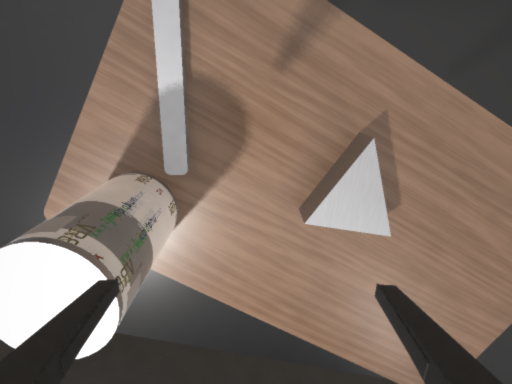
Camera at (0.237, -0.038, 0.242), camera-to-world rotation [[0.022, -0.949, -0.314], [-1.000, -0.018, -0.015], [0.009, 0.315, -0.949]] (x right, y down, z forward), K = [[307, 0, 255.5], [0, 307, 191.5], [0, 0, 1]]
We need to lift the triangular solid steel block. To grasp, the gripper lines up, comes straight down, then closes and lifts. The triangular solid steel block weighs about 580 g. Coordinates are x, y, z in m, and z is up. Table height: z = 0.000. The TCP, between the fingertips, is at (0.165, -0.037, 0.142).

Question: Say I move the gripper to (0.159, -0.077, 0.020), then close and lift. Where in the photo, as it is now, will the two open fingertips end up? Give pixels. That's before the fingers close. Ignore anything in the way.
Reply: (238, 196) and (365, 199)

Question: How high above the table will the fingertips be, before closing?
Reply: 0.020 m

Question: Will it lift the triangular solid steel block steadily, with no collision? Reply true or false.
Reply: false

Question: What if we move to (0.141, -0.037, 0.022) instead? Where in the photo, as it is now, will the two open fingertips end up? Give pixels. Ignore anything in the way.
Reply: (186, 218) and (312, 220)

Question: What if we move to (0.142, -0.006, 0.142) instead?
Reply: (47, 333) and (290, 337)

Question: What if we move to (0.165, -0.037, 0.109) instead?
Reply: (147, 243) and (349, 247)

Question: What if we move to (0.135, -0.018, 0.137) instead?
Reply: (87, 337) and (317, 341)

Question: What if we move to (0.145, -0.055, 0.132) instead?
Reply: (176, 310) and (399, 314)

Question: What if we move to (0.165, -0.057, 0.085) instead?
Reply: (197, 223) and (371, 227)

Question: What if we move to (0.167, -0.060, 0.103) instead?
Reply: (196, 236) and (391, 240)
